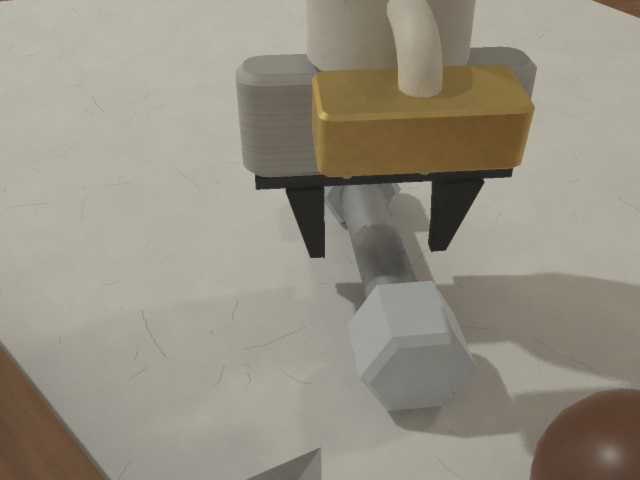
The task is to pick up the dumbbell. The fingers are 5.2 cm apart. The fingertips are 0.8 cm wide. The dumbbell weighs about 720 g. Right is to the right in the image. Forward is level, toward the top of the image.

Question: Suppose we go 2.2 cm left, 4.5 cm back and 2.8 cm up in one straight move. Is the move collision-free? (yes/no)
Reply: yes
